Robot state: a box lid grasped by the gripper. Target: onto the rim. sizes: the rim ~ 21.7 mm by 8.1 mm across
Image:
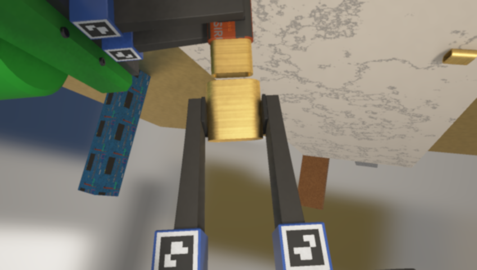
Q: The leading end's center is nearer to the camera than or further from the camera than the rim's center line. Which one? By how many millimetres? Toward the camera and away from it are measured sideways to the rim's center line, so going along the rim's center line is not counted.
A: nearer, 0.1 mm
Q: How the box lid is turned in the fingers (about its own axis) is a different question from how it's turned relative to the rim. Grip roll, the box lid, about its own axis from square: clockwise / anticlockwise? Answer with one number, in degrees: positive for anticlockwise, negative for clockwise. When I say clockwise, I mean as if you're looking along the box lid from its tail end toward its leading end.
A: 0
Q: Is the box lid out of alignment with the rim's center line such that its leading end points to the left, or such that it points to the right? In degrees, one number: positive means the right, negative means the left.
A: 0
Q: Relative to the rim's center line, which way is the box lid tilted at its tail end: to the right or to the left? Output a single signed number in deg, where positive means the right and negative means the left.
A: 0
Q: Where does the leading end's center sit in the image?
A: (232, 83)
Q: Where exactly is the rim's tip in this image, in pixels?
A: (232, 75)
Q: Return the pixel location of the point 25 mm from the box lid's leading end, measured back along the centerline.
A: (235, 131)
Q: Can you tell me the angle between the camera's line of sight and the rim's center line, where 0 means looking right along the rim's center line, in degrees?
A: 70°
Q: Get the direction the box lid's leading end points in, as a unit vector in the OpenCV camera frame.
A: [-0.05, -0.99, 0.12]
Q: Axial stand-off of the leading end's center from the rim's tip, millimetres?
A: 4.5 mm
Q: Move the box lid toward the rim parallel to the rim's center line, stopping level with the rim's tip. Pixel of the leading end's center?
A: (232, 75)
